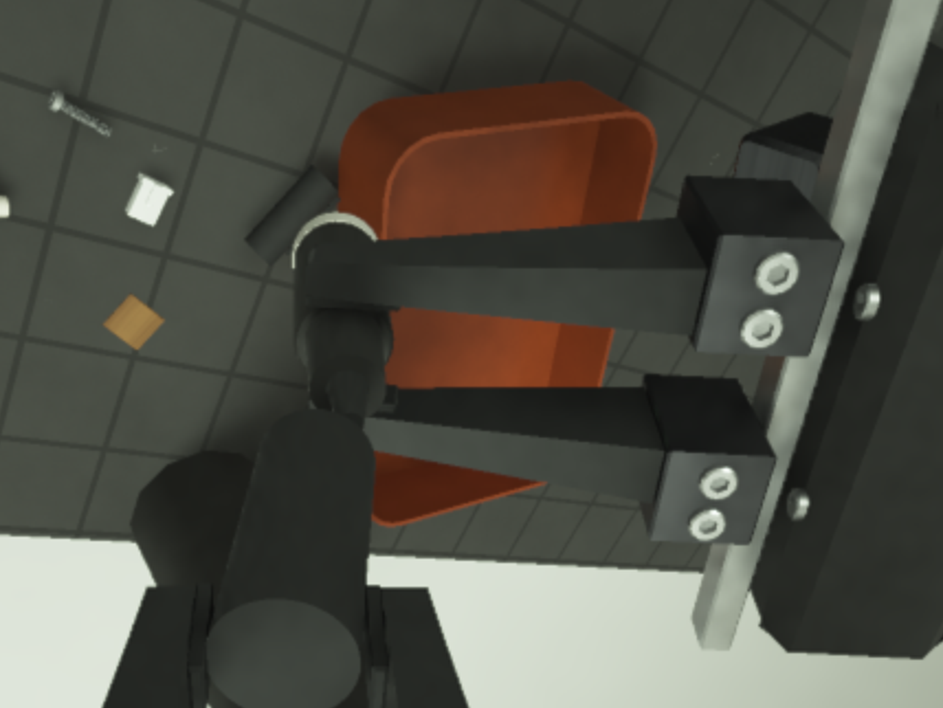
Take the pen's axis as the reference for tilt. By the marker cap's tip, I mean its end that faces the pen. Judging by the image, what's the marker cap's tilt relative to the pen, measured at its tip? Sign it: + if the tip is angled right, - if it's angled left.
6°
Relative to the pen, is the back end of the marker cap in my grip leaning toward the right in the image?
No
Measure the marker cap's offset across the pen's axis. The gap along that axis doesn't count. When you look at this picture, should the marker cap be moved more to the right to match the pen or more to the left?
right
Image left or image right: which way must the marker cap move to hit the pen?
Image right
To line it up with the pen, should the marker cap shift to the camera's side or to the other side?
the camera's side
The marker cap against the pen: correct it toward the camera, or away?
toward the camera
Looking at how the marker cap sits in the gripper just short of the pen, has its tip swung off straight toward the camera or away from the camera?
Its tip has swung 4° away from the camera.
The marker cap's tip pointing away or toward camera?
away
